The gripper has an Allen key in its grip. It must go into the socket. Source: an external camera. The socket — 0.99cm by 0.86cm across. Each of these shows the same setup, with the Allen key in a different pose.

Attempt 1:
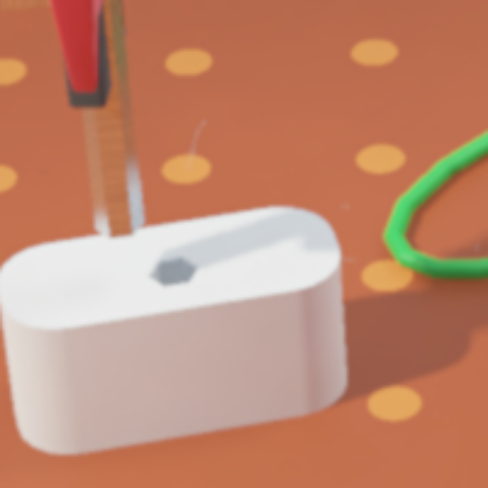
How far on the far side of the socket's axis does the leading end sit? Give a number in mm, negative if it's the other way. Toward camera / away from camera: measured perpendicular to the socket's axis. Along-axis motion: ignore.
-0.8

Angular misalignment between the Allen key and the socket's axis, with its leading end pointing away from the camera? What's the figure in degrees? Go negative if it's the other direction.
0

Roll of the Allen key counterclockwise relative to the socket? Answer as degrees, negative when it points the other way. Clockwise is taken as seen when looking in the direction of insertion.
-5
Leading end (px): [120, 228]
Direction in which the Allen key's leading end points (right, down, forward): [0.04, 0.79, 0.61]

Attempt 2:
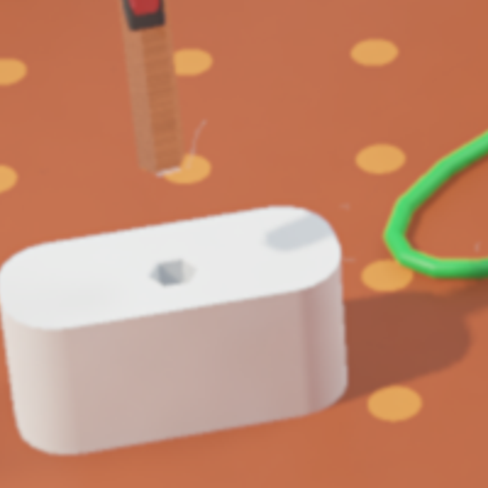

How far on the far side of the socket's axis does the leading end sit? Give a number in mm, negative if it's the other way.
-1.6

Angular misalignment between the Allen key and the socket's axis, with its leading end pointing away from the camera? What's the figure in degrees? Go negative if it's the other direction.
-7

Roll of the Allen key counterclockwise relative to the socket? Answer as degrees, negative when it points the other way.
10
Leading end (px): [162, 164]
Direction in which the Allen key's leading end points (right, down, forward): [0.07, 0.85, 0.52]

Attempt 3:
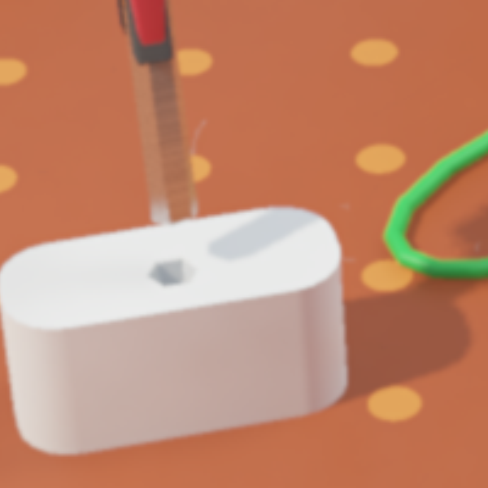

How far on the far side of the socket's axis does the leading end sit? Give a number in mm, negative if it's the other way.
1.6

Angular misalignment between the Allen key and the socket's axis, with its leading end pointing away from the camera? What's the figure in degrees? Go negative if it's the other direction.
-13

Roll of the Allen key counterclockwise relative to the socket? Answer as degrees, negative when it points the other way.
9
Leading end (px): [175, 217]
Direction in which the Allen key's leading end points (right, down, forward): [0.10, 0.90, 0.42]

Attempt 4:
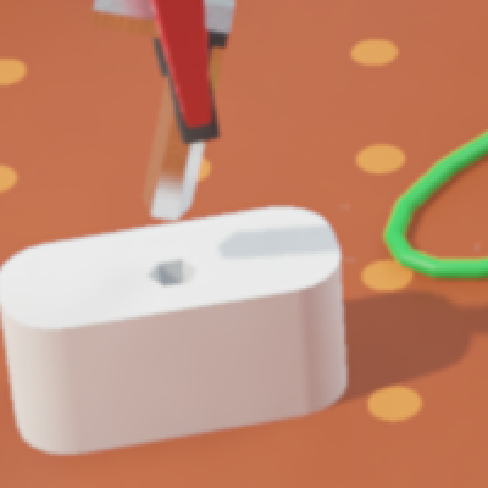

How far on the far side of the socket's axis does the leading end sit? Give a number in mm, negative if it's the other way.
1.9

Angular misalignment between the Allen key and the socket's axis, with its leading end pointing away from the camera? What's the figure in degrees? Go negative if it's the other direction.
19

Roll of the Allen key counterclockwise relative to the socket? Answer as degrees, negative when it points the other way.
-16
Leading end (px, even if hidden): [166, 202]
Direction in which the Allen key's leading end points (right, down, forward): [-0.17, 0.55, 0.82]

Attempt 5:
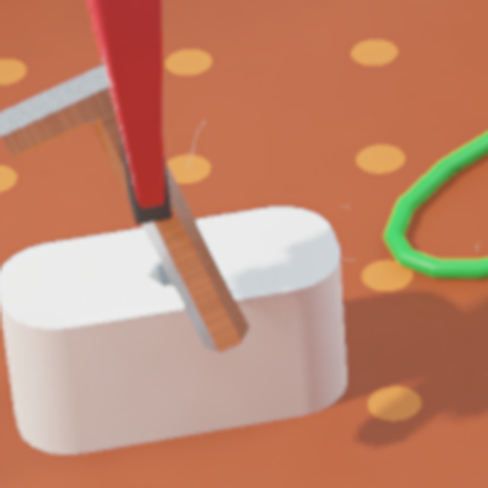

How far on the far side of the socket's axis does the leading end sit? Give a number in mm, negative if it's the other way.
-27.4

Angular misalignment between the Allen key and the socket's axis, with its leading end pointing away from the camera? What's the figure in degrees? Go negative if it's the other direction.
-9

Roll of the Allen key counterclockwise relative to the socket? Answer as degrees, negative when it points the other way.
0
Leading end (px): [228, 339]
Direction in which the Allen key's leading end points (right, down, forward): [0.38, 0.79, 0.48]

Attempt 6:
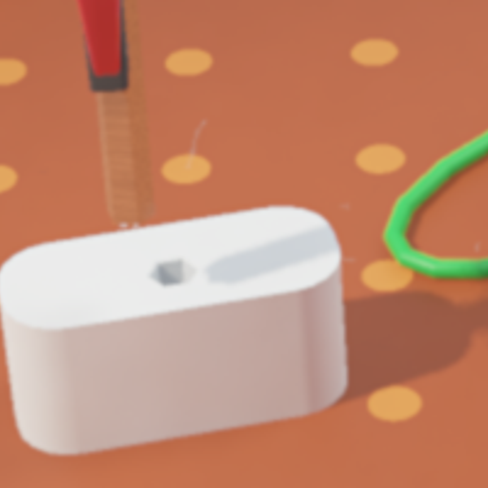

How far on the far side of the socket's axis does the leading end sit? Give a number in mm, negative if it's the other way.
-7.9

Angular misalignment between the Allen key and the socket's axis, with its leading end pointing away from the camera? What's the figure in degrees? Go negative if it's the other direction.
0

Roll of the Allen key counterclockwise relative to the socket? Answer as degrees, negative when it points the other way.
-23
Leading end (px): [131, 214]
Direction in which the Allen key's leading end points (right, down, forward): [0.03, 0.79, 0.62]

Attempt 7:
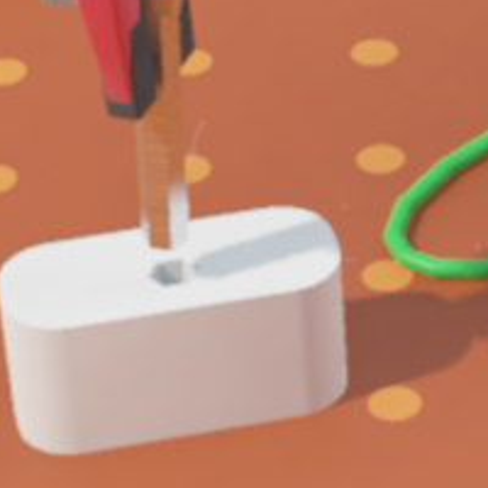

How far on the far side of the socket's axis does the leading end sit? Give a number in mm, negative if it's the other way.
-2.5

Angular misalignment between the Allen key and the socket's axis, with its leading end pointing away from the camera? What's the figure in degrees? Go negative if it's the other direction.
1

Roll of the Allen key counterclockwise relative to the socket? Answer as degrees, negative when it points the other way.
-23
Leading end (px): [165, 240]
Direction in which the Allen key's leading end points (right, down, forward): [0.00, 0.78, 0.62]

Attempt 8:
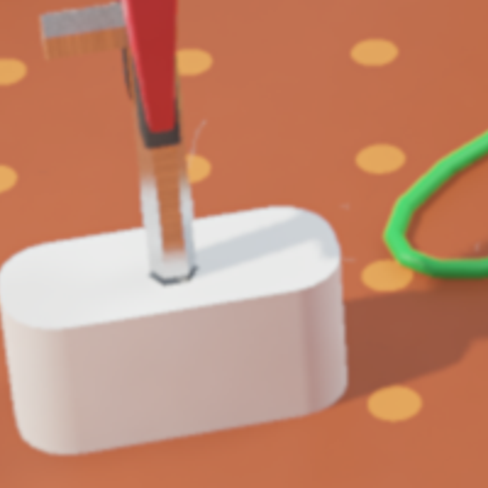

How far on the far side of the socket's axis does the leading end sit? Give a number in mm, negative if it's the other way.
0.0

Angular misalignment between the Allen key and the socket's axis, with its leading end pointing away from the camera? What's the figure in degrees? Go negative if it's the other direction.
0

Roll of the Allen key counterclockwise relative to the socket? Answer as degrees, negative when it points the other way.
0
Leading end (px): [172, 266]
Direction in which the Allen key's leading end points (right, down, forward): [0.04, 0.79, 0.61]
